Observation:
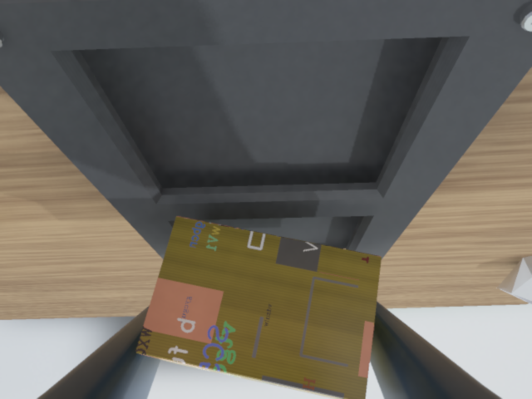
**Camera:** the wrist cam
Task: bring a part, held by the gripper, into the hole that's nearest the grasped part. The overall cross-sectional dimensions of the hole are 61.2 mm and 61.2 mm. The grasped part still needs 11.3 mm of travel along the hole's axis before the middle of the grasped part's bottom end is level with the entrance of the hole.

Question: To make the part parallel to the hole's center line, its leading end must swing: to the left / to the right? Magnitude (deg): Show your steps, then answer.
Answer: Leading end at (275, 262)
30 mm back along its center line: (255, 356)
If it were straight, that would be at (277, 358)
The difference has a component of 21.4 px to the left
At about 3.29 px/mm, that's 21.4 / 3.29 = 6.5 mm
Its rear end leans asin(6.5 / 30) = 13° that way, so its leading end points to the right
Answer: Left, 13 degrees
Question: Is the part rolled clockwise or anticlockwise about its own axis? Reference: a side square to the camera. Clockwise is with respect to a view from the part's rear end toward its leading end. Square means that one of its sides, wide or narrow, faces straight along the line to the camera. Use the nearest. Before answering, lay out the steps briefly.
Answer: Across its leading end, its midline runs from (191, 245) to (361, 279)
Square to the camera, that would run from (191, 244) to (360, 279)
So it's rolled about 2° anticlockwise
Answer: Anticlockwise
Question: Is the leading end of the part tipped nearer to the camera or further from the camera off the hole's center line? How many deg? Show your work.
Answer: If it were straight, the part would be seen about 75° from end-on
It's seen about 75° from end-on
Its rear end leans 75 - 75 = 0°
Answer: 0 degrees
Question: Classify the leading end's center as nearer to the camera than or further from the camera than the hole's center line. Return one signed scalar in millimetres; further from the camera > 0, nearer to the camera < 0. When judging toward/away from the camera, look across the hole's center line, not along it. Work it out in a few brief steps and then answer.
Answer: Leading end at (275, 262), hole at (272, 247)
Gap along the axis ≈ 11.3 mm
Pushed straight in, it lands at (274, 229)
Its miss has a component of 18.0 px nearer to the camera
Scale that way ≈ 0.83 px/mm
Offset = 18.0 / 0.83 = 21.7 mm
Answer: -21.7
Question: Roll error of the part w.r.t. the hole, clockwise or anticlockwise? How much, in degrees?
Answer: Clockwise, 2 degrees
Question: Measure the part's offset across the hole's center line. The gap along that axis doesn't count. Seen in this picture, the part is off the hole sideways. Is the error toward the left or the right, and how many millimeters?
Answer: Toward the right, 0.8 mm
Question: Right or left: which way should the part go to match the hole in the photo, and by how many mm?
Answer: Left, 0.8 mm
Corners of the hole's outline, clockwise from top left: (175, 222), (366, 218), (343, 265), (205, 268)
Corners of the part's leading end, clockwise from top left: (176, 215), (381, 256), (346, 295), (202, 266)
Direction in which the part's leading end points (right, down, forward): [0.20, -0.91, 0.37]
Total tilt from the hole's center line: 13 degrees
